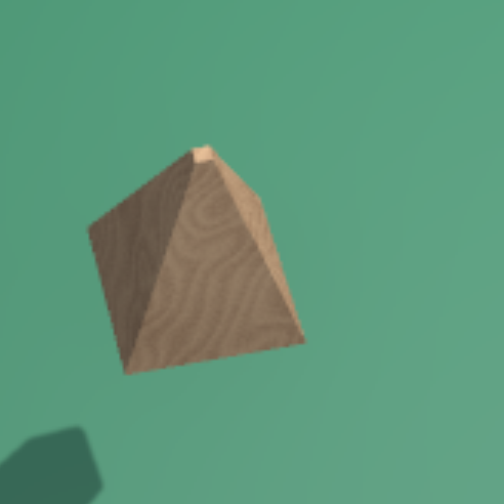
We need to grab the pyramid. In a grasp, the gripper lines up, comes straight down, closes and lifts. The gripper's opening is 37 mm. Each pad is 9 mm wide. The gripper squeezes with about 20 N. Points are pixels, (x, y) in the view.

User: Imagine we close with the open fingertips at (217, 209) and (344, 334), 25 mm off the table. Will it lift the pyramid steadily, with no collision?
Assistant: No
